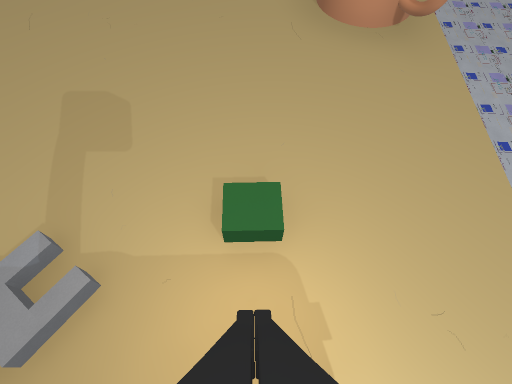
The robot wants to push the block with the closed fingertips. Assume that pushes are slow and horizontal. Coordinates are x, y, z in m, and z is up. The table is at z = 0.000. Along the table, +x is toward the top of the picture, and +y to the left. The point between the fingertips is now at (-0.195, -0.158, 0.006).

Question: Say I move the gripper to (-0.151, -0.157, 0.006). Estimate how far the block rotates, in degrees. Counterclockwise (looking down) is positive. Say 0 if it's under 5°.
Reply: 0
